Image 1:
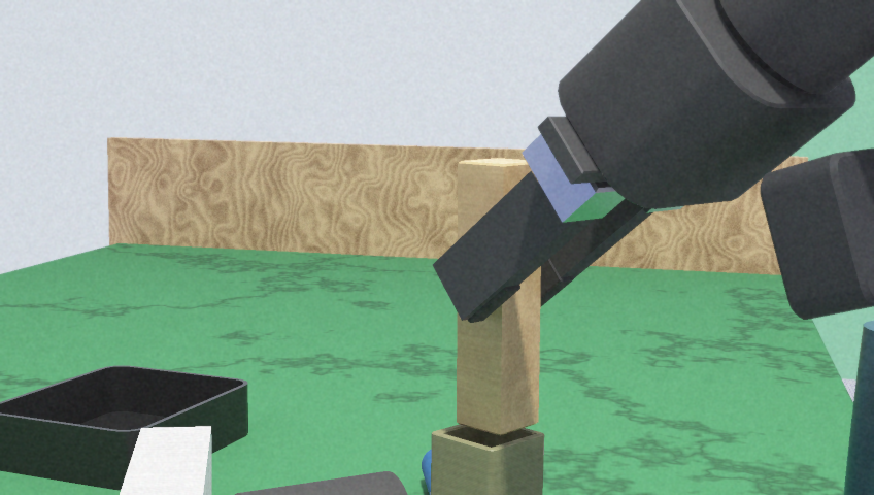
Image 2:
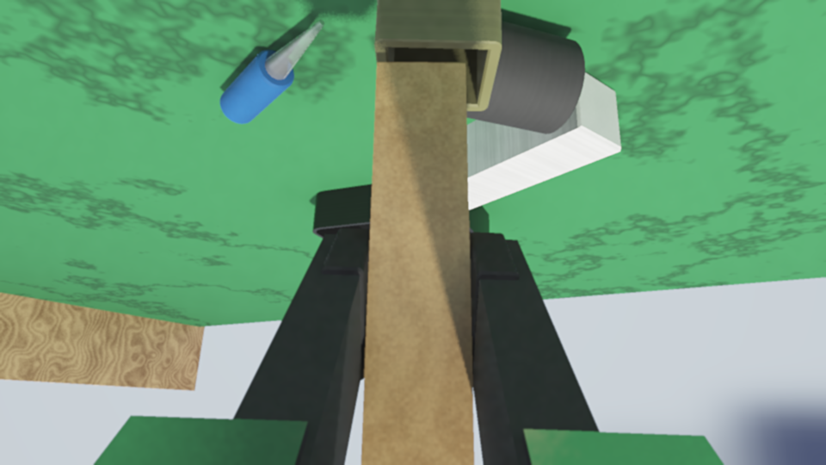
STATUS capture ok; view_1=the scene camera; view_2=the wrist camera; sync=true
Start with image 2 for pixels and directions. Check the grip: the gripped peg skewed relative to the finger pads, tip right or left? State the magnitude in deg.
1° left
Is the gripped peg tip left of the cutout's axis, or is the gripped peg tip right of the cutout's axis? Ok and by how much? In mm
3.9 mm left
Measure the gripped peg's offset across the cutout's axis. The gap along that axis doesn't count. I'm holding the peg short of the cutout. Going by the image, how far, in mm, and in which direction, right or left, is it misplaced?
3.9 mm, left
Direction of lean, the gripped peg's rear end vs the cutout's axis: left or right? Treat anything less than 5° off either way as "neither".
neither
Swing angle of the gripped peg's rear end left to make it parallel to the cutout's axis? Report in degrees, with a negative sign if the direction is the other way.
1
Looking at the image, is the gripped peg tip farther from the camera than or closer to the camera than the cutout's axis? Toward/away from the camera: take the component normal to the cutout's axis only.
Closer
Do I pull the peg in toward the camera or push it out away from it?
Push it out away from the camera, 1.1 mm.
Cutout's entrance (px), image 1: (488, 432)
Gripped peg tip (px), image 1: (497, 424)
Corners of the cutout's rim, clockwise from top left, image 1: (441, 432), (485, 419), (535, 433), (491, 446)
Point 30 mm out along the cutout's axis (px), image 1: (490, 351)
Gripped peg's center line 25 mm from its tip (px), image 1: (498, 356)
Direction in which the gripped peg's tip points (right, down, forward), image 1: [0.00, 0.99, 0.15]
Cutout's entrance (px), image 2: (436, 79)
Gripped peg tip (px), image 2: (420, 85)
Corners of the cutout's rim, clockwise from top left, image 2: (387, 48), (488, 51), (477, 105), (391, 103)
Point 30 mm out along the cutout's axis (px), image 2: (433, 185)
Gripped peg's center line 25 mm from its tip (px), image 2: (420, 174)
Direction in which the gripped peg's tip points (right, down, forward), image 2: [0.01, -0.95, 0.32]
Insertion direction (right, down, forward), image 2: [0.03, -0.95, 0.32]
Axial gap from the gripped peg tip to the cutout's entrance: 2.7 mm
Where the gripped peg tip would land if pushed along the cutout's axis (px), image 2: (421, 76)
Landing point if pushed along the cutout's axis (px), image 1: (497, 431)
